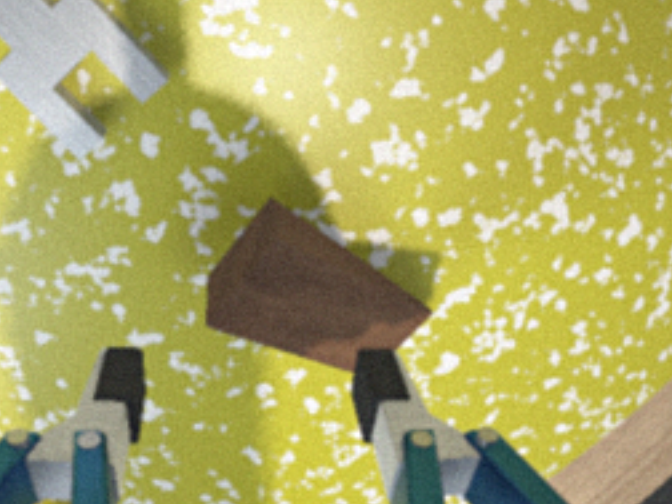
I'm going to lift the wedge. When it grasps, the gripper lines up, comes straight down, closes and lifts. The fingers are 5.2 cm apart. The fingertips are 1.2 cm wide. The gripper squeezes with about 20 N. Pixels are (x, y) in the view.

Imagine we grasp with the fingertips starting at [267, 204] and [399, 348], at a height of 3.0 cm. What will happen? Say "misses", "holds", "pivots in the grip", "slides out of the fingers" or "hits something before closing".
misses
